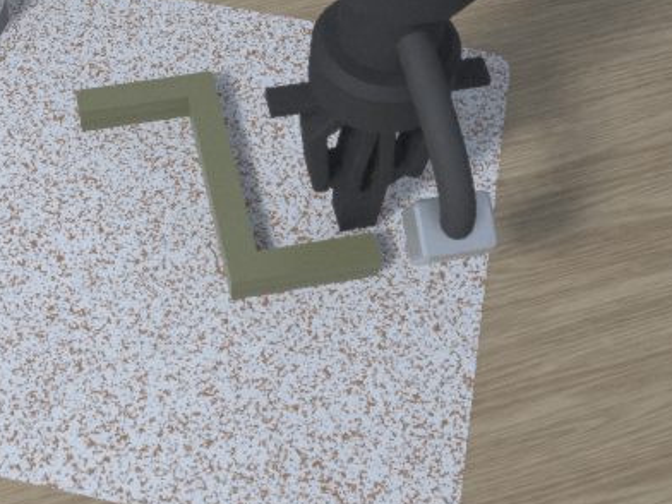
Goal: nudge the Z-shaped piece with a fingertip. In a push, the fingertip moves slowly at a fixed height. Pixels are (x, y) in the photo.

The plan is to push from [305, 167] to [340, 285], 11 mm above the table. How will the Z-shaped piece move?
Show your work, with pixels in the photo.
In the photo, it goes mostly down.
The center of mass is at [221, 179].
The push's line passes right of the center of mass.
Pushing down, right of the center of mass, turns it clockwise.
Answer: It slides, and turns clockwise by about 10° (seen from above).
